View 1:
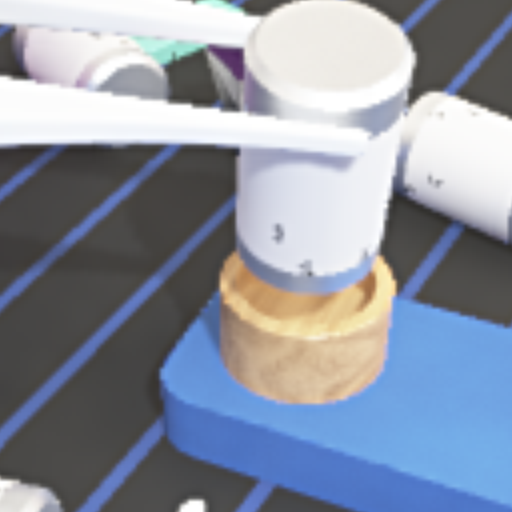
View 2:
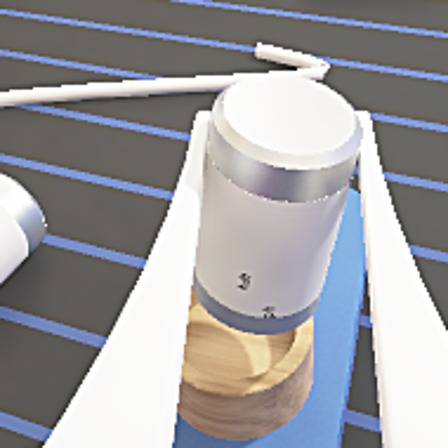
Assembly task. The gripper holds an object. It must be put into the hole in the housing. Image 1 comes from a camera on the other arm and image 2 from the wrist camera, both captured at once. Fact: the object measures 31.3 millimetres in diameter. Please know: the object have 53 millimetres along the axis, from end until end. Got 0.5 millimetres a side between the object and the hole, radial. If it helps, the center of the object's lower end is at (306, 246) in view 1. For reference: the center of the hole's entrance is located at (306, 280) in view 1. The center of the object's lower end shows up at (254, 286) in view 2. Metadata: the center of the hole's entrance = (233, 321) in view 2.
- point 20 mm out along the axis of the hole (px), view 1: (311, 206)
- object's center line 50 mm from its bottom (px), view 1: (328, 58)
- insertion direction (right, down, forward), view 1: [-0.01, 0.71, 0.70]
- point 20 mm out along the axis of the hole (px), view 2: (228, 270)
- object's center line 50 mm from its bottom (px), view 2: (286, 123)
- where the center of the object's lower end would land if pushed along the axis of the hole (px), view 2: (256, 320)
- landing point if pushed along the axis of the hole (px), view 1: (303, 295)
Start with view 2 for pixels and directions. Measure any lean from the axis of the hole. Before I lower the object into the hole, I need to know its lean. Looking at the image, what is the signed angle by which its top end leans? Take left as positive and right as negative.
-10°
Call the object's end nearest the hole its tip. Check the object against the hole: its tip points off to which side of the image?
Left
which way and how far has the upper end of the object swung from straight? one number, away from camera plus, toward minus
+3°
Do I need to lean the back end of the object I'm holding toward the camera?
Yes.
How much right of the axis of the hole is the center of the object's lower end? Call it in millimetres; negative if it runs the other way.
5.8
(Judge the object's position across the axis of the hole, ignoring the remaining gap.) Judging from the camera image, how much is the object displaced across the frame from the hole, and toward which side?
5.8 mm toward the right
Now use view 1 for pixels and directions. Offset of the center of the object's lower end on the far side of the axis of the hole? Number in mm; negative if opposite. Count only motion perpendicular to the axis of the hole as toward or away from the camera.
-5.8
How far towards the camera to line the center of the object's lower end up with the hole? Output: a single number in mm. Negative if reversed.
-5.8
